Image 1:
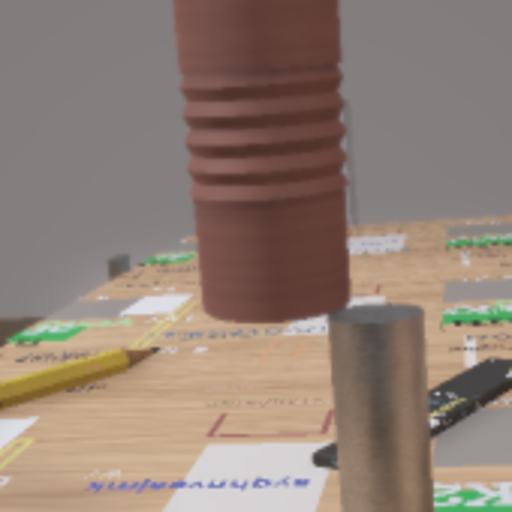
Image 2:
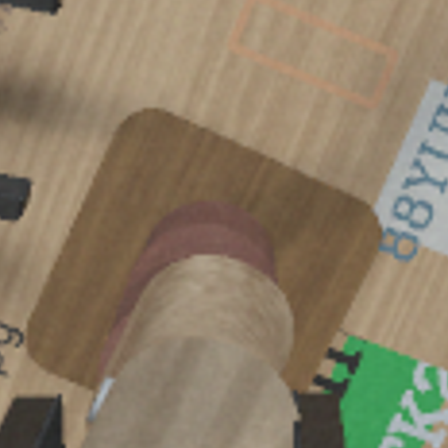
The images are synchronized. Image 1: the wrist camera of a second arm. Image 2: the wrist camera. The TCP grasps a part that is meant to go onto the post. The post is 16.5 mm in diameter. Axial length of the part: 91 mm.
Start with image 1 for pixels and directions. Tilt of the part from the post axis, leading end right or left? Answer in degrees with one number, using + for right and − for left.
-1
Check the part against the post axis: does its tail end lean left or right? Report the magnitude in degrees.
1 degree right
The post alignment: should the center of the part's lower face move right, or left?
right
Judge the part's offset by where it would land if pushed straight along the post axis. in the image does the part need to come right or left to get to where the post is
right
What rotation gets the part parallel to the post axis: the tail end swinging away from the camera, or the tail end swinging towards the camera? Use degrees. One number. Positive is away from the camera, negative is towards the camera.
3
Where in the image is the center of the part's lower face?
(277, 304)
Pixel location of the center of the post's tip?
(375, 313)
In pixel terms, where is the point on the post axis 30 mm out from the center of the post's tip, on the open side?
(363, 135)
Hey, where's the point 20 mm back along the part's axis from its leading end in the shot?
(268, 188)
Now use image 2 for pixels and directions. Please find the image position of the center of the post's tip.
(186, 339)
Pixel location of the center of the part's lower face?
(209, 264)
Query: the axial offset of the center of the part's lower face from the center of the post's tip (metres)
0.003
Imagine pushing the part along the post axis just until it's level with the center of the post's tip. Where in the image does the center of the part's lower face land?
(209, 260)
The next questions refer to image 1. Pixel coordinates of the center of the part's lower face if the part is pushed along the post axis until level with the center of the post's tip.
(278, 319)
